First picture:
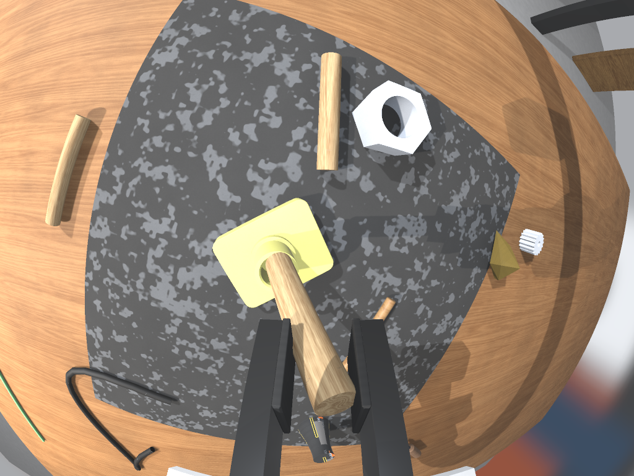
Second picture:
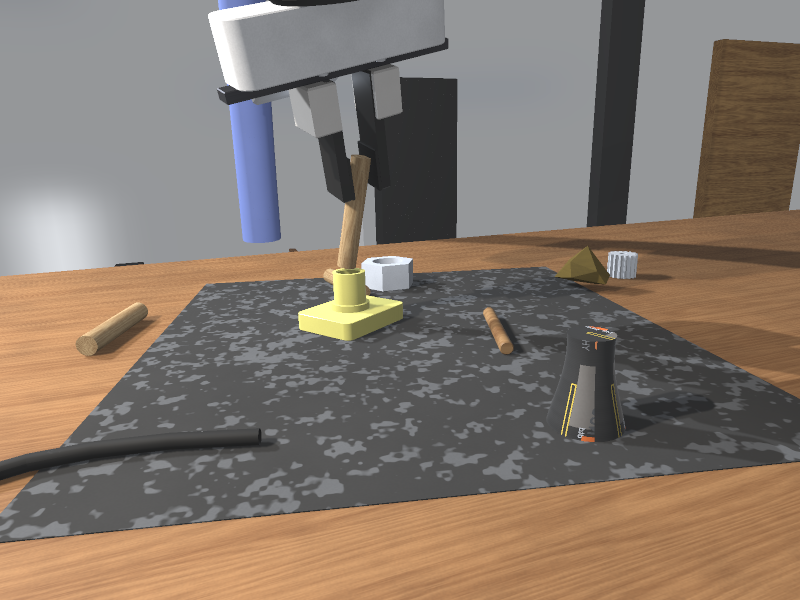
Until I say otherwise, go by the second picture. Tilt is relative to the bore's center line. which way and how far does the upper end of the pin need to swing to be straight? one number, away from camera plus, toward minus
+9.1°

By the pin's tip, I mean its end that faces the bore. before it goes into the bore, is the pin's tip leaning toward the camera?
no

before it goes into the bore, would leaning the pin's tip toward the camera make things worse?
no

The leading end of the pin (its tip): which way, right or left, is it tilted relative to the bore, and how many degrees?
Left, 9.8°

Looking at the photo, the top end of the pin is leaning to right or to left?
right

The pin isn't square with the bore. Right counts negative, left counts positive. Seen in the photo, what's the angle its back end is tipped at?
-9.8°

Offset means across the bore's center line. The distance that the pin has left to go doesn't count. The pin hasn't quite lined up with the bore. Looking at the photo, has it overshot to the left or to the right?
It has overshot to the left.

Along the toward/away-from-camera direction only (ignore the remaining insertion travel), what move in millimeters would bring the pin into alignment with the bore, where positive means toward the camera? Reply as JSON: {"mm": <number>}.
{"mm": 4.9}

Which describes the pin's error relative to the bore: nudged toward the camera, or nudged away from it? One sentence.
It's nudged away from the camera.

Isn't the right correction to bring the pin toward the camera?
Yes
